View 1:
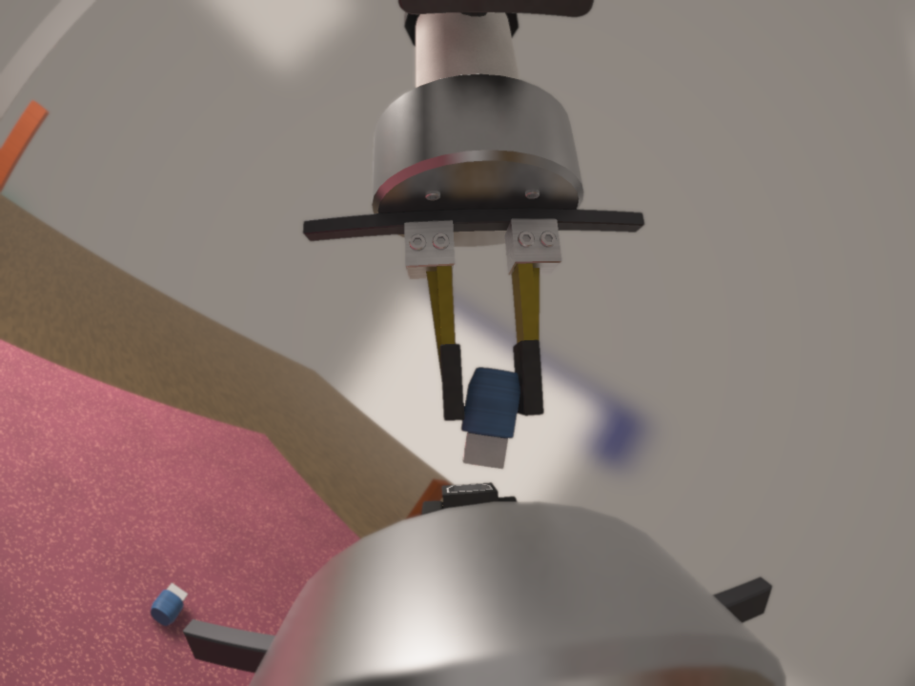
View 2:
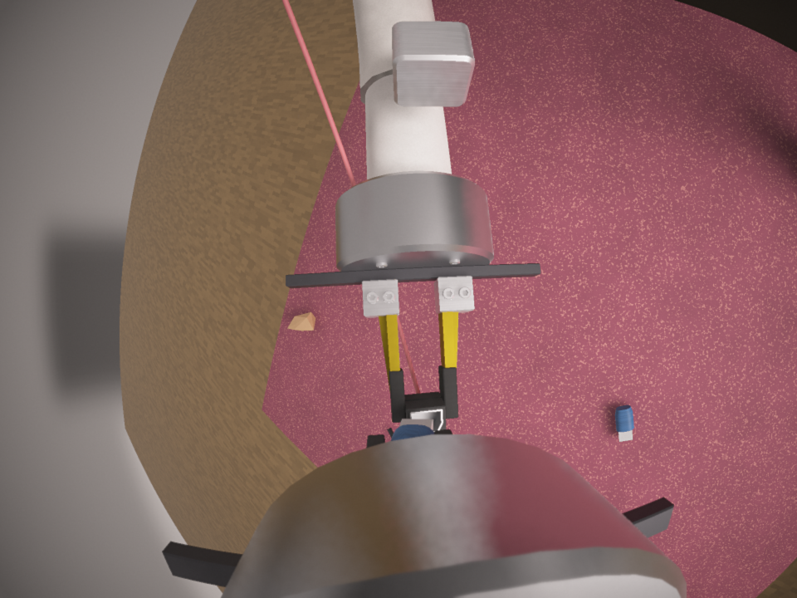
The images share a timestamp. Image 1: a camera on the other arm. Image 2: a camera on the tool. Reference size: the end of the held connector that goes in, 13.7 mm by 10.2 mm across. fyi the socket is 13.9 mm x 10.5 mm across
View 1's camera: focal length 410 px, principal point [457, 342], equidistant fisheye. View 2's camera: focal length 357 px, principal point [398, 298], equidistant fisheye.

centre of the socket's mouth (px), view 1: [468, 487]
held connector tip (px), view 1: [481, 465]
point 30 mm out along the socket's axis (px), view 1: [464, 401]
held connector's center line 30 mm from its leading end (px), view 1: [495, 379]
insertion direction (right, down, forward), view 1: [0.05, 0.99, -0.15]
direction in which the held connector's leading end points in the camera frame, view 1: [-0.16, 0.96, -0.21]
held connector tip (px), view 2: [417, 428]
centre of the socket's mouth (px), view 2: [426, 422]
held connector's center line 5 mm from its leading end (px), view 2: [416, 434]
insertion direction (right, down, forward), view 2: [-0.04, -0.06, 1.00]
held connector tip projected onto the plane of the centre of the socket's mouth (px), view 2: [416, 422]
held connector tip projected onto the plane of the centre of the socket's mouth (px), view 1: [483, 487]

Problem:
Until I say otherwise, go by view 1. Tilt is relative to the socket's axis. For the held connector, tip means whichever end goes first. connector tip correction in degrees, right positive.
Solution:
12

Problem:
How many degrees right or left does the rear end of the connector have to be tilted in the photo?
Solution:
12° left.

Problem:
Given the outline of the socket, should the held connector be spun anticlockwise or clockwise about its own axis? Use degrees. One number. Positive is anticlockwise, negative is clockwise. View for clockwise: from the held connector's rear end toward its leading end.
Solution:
1

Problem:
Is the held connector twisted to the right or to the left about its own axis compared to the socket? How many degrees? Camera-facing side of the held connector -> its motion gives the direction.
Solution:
left, 1°

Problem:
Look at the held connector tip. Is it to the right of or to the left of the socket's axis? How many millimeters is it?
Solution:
right, 4.9 mm

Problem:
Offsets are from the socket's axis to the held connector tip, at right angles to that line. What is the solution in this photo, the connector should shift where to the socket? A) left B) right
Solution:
A

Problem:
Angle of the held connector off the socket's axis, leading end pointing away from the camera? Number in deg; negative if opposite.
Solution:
-4

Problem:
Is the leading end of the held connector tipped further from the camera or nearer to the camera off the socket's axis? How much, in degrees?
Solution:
nearer, 4°
